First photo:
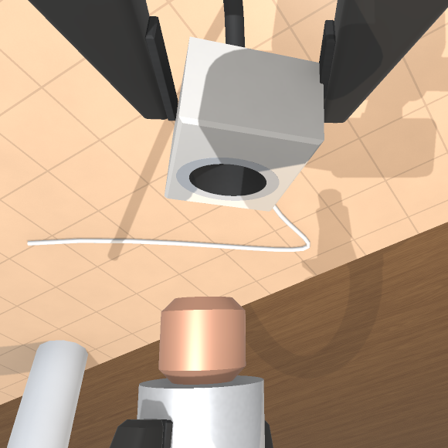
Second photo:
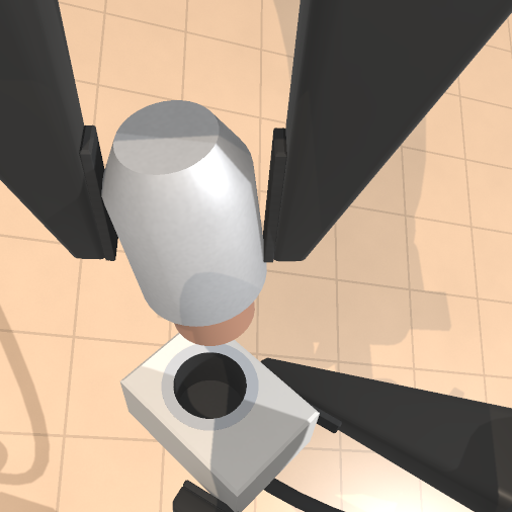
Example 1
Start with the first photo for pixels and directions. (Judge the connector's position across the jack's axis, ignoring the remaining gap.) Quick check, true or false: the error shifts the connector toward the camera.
False
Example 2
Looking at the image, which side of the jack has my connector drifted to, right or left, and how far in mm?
Left, 2.7 mm
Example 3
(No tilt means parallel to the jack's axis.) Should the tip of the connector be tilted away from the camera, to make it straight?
Yes
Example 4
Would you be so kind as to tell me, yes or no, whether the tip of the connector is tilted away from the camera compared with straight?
No
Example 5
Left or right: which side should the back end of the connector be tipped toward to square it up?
Left
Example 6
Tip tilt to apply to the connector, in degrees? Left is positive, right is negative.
-4°
